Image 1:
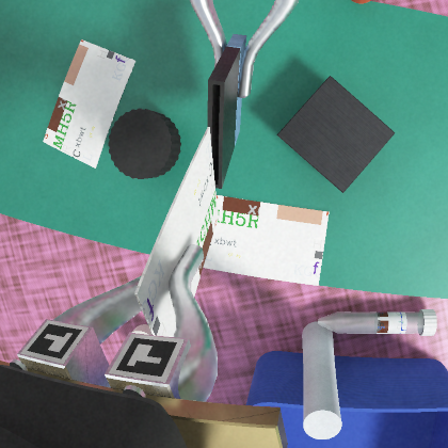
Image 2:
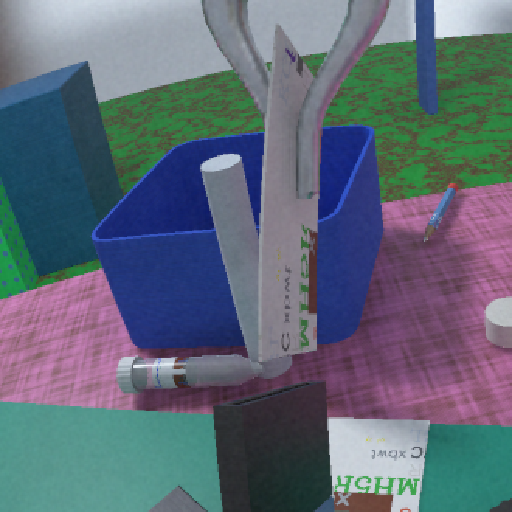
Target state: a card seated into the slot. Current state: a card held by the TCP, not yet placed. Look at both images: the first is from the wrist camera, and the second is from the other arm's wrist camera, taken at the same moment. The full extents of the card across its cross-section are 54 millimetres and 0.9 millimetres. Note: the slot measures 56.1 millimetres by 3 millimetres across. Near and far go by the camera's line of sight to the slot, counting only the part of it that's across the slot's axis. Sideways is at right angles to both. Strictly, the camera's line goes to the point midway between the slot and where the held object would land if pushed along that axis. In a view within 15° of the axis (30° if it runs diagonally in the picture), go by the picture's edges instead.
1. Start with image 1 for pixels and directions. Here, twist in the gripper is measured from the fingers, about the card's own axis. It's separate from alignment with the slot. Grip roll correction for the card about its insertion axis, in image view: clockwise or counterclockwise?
counterclockwise
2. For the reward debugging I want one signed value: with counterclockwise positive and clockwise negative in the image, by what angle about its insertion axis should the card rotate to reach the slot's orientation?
-4°
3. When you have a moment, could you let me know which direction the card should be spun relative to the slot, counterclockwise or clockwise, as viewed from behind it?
Clockwise
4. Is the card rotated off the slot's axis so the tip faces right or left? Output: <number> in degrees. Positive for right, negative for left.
2
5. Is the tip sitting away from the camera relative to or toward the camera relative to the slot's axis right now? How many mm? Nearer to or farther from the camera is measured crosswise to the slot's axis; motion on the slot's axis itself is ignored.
away, 13.6 mm
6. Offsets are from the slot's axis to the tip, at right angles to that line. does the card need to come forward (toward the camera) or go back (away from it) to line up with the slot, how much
forward, 13.6 mm
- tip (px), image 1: [213, 175]
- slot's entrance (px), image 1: [215, 139]
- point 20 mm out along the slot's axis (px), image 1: [204, 166]
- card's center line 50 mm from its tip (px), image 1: [182, 259]
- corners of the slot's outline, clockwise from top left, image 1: [212, 84], [219, 85], [217, 185], [211, 184]
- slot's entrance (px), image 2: [278, 391]
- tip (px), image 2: [291, 355]
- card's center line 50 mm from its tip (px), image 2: [294, 178]
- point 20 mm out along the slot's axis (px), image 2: [274, 314]
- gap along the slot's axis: 8.7 mm
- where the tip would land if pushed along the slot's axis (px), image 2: [293, 386]
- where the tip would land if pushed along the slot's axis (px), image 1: [217, 163]
